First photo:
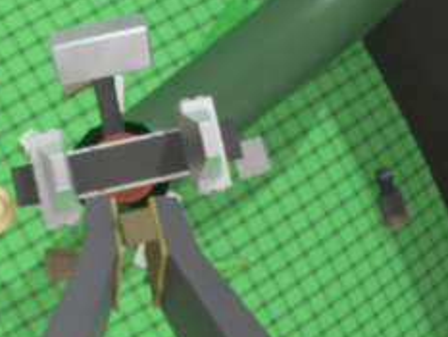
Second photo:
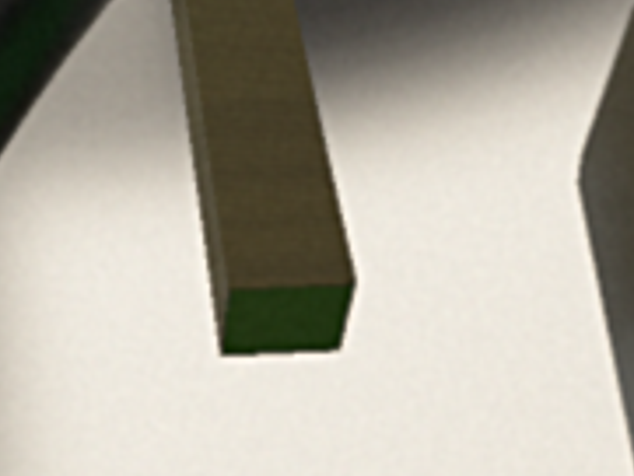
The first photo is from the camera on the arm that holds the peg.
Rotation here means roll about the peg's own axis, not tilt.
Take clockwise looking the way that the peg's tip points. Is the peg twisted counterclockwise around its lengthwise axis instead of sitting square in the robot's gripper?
yes
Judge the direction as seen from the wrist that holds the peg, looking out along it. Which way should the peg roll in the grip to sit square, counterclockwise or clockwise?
clockwise
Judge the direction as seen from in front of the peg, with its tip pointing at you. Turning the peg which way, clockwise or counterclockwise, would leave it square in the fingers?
counterclockwise
